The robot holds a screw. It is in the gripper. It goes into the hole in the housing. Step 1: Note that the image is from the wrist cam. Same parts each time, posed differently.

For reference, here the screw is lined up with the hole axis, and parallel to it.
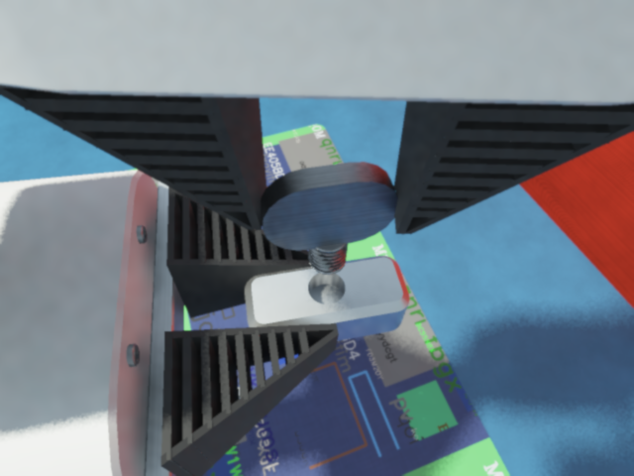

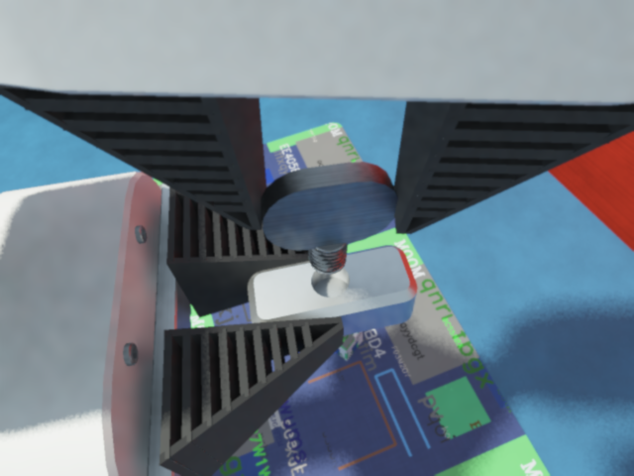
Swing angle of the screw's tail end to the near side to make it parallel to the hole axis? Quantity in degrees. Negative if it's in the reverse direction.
-0.7
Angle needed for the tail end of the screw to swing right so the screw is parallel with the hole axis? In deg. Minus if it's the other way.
-4.9
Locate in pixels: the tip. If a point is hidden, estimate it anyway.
(327, 259)

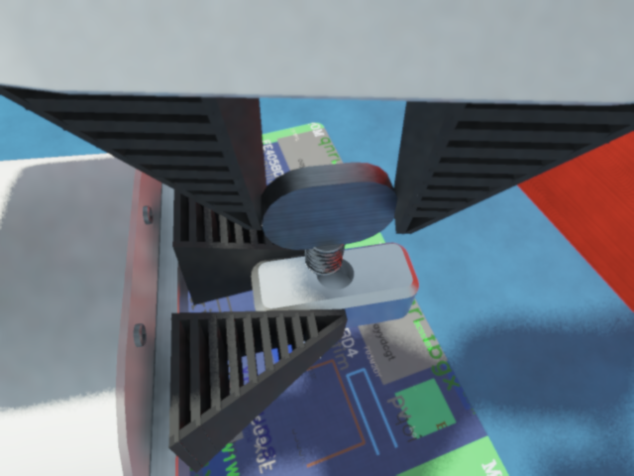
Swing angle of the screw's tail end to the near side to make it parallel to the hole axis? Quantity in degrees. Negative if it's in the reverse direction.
0.9
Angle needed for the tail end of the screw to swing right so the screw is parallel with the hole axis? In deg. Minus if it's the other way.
-1.8
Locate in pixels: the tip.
(323, 260)

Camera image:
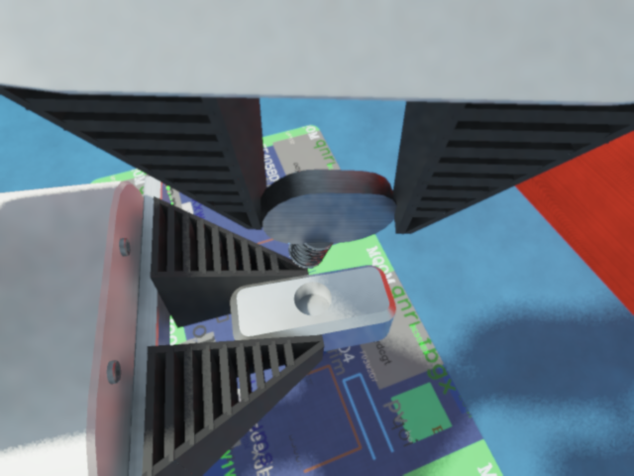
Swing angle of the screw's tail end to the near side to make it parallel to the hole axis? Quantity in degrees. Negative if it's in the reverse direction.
-6.1
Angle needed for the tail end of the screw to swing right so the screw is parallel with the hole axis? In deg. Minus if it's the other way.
-15.5
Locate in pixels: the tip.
(306, 252)

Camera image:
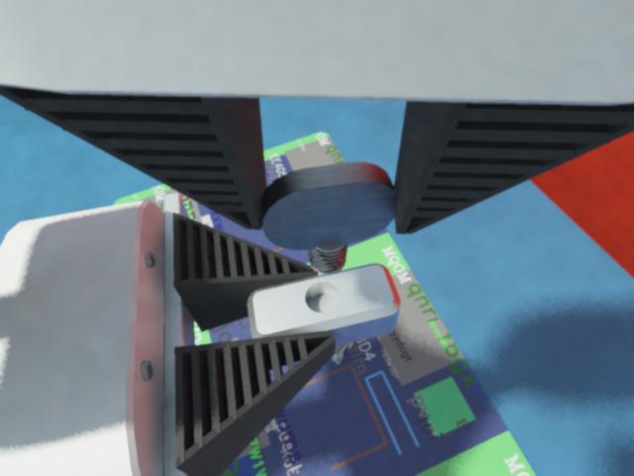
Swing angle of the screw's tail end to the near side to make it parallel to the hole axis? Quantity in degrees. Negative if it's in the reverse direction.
-0.7
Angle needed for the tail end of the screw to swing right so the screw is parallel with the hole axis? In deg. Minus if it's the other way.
-4.3
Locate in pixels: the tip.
(327, 259)

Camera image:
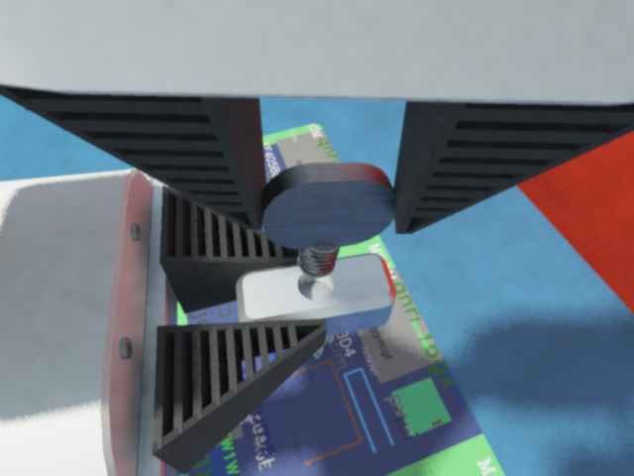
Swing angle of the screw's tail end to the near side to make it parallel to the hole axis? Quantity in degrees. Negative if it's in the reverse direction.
4.5
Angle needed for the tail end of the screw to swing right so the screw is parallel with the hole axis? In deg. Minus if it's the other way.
-8.4
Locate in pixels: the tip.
(315, 263)

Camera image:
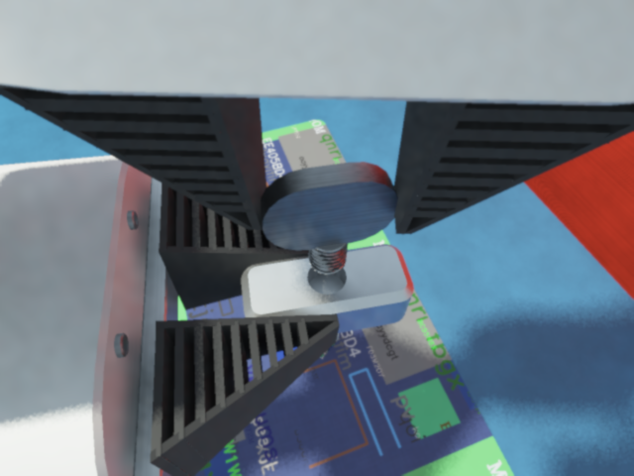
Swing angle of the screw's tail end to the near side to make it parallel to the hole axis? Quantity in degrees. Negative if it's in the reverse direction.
0.0
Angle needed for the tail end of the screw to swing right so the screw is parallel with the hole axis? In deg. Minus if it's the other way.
0.0
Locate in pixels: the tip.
(327, 259)

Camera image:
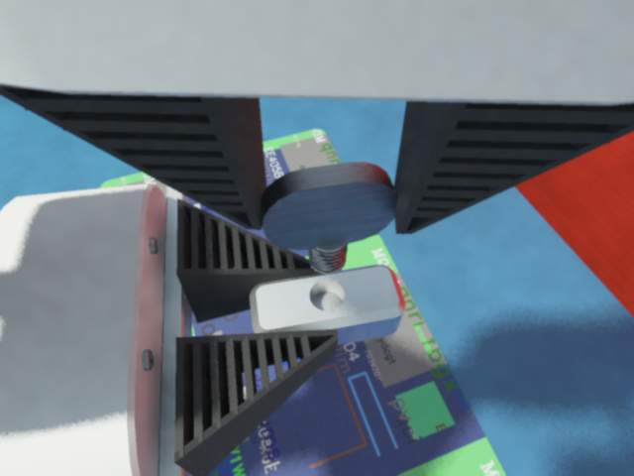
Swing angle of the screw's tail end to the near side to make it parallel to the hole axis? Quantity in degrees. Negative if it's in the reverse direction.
0.0
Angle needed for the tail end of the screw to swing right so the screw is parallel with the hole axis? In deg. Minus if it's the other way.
0.0
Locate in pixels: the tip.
(327, 259)
